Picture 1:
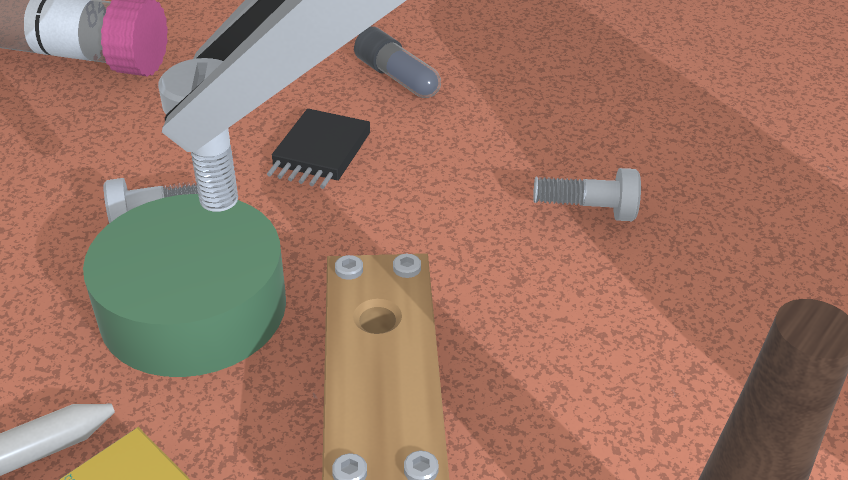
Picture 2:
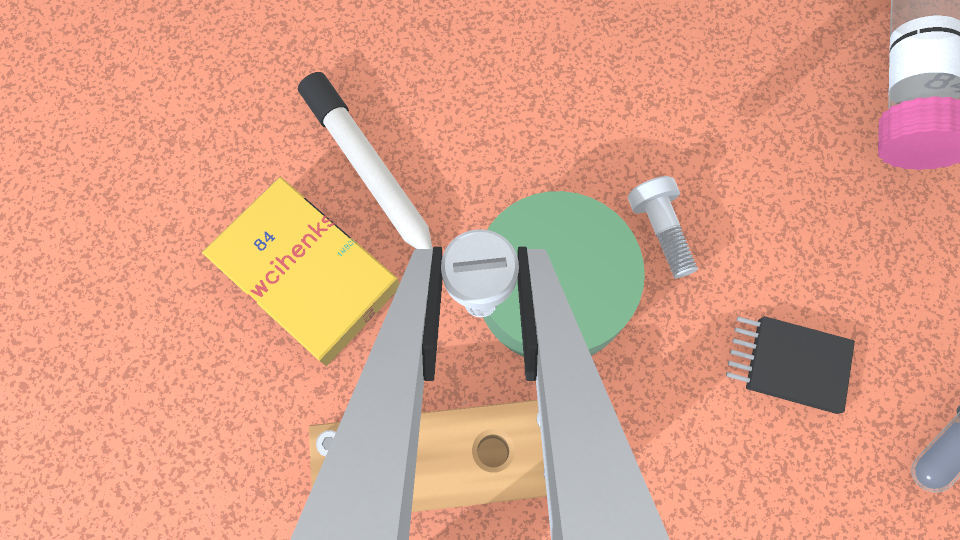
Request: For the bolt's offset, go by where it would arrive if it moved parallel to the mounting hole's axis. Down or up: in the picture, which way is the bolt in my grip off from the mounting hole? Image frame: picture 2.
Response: up

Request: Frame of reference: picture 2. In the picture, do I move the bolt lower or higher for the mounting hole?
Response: Move it lower in the picture.

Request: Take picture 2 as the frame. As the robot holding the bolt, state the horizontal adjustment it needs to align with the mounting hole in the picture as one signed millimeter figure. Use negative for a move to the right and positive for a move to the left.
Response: -3.3 mm
